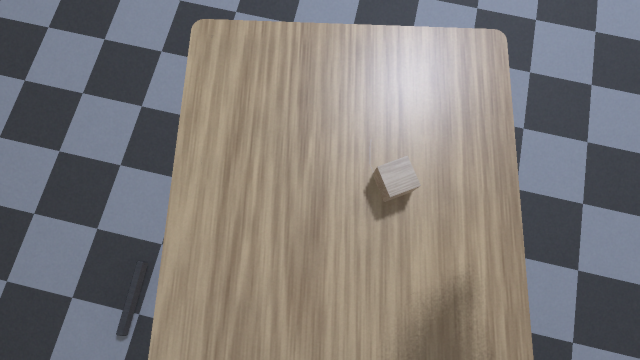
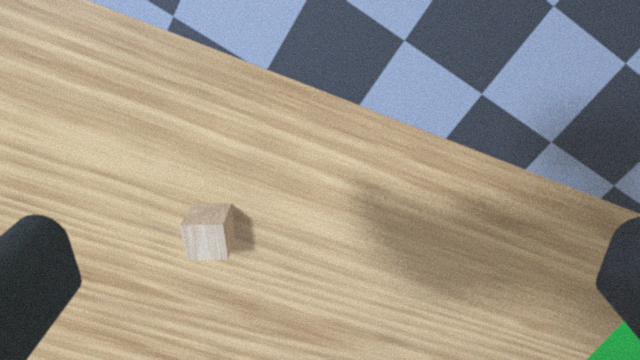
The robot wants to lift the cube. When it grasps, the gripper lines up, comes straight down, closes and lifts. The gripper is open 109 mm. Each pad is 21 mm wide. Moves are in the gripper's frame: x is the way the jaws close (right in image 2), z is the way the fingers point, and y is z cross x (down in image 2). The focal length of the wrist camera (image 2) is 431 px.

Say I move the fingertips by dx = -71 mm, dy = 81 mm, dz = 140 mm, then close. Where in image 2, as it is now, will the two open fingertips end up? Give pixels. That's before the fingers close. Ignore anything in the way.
[113, 219] and [299, 220]

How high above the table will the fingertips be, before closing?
6 mm

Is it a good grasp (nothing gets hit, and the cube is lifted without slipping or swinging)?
Yes.

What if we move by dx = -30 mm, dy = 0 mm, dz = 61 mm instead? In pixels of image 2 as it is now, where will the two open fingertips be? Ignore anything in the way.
[81, 142] and [406, 143]

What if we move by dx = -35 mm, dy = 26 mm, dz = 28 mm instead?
[30, 265] and [400, 266]

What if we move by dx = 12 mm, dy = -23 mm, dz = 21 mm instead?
[154, 116] and [630, 117]
